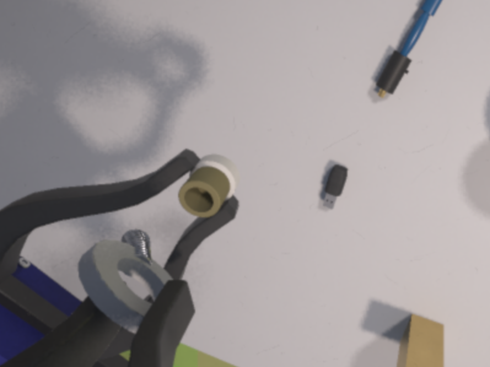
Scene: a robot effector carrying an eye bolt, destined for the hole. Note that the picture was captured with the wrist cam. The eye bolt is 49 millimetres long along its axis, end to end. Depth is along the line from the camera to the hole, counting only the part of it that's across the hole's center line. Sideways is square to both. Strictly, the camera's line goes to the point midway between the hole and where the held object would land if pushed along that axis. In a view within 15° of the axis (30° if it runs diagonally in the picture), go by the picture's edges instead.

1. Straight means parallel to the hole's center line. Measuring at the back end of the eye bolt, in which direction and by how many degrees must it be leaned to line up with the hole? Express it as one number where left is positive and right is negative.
+20°

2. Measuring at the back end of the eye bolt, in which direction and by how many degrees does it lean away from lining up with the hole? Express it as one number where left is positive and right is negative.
-20°

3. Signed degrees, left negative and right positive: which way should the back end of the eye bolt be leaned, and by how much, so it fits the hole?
-20°

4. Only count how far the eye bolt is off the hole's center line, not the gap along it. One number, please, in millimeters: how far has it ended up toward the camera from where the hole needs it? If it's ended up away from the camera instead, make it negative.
-30 mm

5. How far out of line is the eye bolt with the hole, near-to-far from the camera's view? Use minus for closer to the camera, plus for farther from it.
+30 mm

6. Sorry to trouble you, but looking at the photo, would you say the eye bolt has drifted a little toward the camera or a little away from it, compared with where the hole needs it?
away

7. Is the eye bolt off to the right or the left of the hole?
It's off to the left.

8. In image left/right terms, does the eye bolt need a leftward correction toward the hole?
No
